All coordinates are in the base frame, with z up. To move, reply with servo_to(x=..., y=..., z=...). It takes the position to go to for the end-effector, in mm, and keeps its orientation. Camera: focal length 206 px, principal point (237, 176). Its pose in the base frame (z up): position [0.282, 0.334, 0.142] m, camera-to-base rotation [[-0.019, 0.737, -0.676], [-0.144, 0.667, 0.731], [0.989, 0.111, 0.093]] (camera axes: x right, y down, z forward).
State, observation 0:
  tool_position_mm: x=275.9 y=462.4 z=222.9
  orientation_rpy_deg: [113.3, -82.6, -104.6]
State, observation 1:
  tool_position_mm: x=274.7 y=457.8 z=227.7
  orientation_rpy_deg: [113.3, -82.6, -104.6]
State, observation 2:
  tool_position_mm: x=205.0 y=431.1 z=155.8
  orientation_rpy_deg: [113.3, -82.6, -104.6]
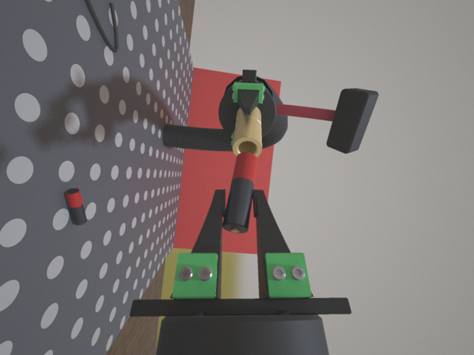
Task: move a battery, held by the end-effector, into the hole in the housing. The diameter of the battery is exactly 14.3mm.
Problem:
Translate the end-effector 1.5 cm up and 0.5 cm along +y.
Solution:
servo_to(x=205.0, y=436.1, z=170.8)
